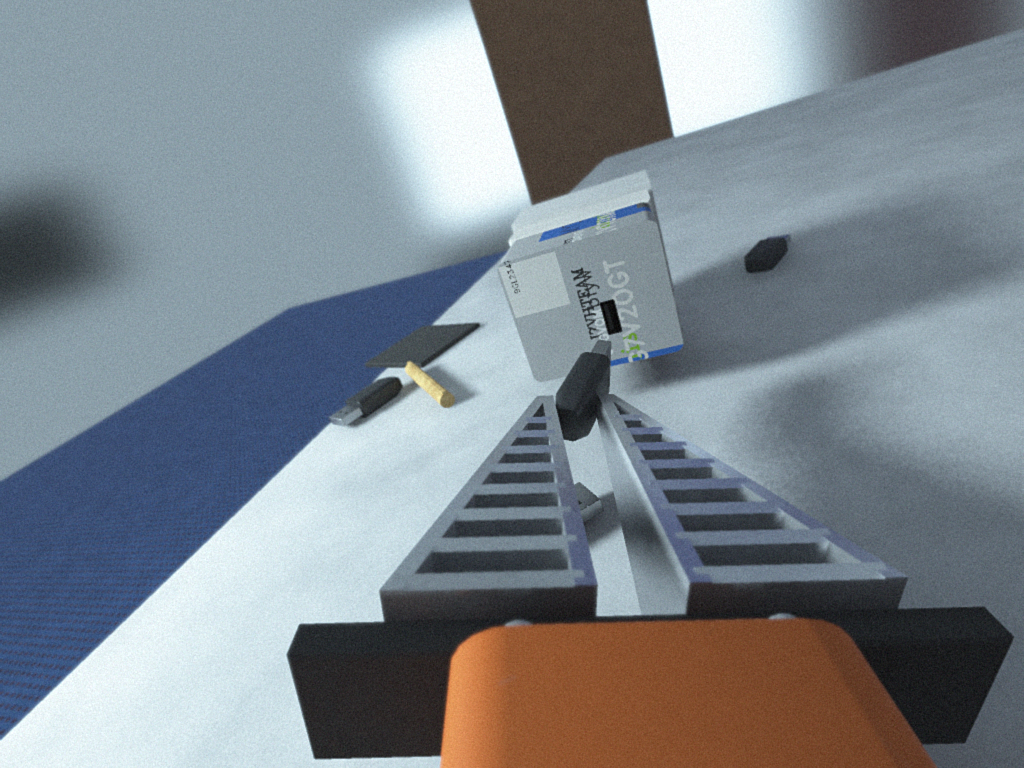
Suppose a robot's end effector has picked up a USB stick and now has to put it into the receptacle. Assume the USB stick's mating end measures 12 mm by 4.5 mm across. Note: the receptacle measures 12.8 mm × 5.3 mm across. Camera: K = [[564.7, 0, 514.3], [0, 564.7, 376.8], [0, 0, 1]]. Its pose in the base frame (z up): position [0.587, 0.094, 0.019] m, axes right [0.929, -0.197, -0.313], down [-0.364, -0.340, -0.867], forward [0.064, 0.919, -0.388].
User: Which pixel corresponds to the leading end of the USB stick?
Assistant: (604, 356)
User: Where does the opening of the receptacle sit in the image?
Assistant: (611, 317)
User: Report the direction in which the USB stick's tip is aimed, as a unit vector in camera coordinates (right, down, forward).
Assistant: [0.37, -0.48, 0.79]
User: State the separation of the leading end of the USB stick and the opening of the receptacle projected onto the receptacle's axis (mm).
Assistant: 21 mm
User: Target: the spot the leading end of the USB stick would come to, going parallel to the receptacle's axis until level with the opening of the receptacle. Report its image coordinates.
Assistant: (604, 332)
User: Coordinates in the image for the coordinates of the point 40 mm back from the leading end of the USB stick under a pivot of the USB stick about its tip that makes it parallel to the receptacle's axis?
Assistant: (603, 419)
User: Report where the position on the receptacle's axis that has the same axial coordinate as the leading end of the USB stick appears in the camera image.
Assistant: (611, 340)
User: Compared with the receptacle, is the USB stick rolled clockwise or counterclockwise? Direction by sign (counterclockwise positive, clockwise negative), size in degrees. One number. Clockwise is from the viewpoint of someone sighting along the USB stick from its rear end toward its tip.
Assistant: -17
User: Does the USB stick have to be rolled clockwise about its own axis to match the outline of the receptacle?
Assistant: no
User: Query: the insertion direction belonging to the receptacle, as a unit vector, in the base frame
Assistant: [0.36, 0.93, 0.00]
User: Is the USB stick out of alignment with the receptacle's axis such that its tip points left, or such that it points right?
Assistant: right
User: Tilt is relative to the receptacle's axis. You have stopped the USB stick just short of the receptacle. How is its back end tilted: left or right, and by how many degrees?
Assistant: Left, 14°
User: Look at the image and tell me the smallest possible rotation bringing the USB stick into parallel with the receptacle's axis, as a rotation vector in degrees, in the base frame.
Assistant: [0, 0, 14]
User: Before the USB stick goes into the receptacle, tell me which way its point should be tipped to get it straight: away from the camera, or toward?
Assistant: Away
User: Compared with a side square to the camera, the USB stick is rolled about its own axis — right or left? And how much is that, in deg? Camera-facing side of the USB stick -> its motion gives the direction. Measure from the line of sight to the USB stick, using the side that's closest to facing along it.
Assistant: left, 23°
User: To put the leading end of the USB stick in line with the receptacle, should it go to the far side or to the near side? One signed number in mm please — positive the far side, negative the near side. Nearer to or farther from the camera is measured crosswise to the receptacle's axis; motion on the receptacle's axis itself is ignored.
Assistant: -6
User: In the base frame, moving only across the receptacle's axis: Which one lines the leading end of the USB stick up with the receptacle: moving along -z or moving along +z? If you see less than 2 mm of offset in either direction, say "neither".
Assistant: +z
